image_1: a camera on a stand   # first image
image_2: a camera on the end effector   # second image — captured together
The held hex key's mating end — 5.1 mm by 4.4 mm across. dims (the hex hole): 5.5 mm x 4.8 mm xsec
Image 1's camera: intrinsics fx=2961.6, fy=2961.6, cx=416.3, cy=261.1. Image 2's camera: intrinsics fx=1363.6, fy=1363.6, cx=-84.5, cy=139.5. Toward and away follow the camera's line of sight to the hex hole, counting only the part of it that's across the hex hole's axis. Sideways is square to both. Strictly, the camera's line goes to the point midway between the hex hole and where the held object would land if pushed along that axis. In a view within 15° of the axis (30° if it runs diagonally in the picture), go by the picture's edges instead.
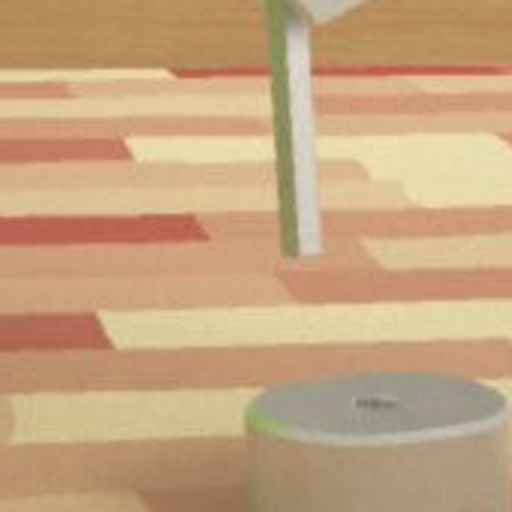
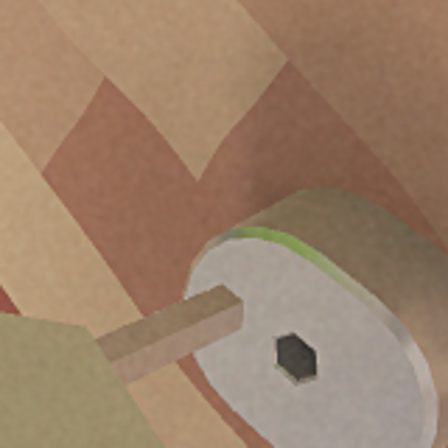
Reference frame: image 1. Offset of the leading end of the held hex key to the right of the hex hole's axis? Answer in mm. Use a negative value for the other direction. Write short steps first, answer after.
Leading end at (301, 256), hex hole at (376, 401)
Gap along the axis ≈ 14.4 mm
Pushed straight in, it lands at (299, 378)
Its miss has a component of 77.4 px to the left
Scale that way ≈ 8.85 px/mm
Offset = 77.4 / 8.85 = 8.7 mm
=> -8.7

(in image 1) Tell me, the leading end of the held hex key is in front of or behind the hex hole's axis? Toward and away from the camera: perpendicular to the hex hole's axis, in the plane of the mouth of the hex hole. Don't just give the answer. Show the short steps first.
Image 1: leading end at (301, 256), hex hole at (376, 401)
Image 2: leading end at (223, 309), hex hole at (294, 358)
Let g be the gap along the axis, d the offset away from image 1's camera, and s the offset to the right in image 1
s ≈ -8.7 mm
In image 1 it looks 16.3 mm out along the axis: 0.96 g + 0.28 d = 16.3
In image 2 it looks 2.5 mm out along the axis: 0.69 g - 0.71 d + 0.12 s = 2.5
Solving: g = 14.4 mm, d = 9.0 mm
=> Behind

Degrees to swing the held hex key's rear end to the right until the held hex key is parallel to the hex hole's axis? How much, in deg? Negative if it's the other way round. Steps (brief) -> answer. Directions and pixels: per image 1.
Leading end at (301, 256)
20 mm back along its center line: (290, 79)
If it were straight, that would be at (304, 82)
The difference has a component of 14.4 px to the left
At about 8.91 px/mm, that's 14.4 / 8.91 = 1.6 mm
Its rear end leans asin(1.6 / 20) = 5° that way, so its leading end points to the right
=> 5

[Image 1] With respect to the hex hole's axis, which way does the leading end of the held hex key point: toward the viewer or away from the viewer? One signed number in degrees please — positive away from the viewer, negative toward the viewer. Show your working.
If it were straight, the held hex key would be seen about 77° from end-on
It's seen about 87° from end-on
Its rear end leans 87 - 77 = 10° away from the viewer, so its leading end points toward the viewer
=> -10
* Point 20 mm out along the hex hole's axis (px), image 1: (380, 227)
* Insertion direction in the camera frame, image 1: [-0.03, 0.97, 0.23]
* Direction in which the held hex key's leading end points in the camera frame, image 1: [0.06, 1.00, 0.06]
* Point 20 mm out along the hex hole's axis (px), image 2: (172, 442)
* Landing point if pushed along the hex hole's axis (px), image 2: (311, 255)

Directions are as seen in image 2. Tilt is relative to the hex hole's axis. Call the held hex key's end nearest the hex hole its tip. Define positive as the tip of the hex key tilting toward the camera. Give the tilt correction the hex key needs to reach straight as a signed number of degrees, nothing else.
10
